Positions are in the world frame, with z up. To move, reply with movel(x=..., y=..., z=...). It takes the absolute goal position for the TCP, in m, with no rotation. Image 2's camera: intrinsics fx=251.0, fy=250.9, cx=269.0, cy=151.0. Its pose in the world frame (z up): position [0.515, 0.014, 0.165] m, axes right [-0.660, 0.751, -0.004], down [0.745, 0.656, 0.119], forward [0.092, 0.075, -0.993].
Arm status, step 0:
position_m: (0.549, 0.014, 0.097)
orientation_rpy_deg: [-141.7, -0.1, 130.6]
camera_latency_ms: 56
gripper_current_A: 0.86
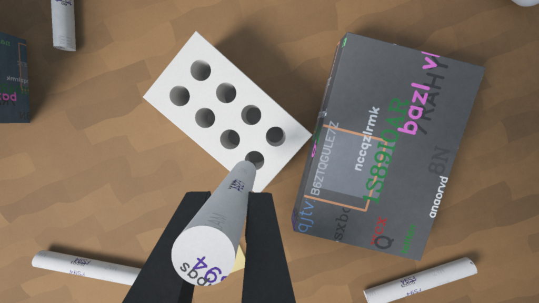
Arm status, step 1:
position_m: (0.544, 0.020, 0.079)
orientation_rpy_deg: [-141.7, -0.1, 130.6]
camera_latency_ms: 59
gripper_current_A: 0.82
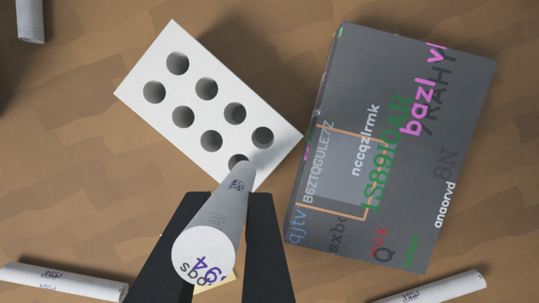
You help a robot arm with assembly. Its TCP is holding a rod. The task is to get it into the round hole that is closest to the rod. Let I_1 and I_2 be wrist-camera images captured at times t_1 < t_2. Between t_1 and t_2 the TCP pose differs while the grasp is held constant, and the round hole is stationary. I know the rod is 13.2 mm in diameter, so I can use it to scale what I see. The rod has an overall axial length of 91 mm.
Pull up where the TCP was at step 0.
(0.549, 0.014, 0.097)

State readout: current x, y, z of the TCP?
(0.544, 0.020, 0.079)

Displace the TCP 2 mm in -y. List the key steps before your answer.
Now at (0.544, 0.020, 0.079)
Move by (0.000, -0.002, 0.000)
x: 0.544 + 0.000 = 0.544
y: 0.020 - 0.002 = 0.018
z: 0.079 + 0.000 = 0.079
Final answer: movel(x=0.544, y=0.018, z=0.079)

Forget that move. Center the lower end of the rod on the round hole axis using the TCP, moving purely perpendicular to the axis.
movel(x=0.545, y=0.015, z=0.079)
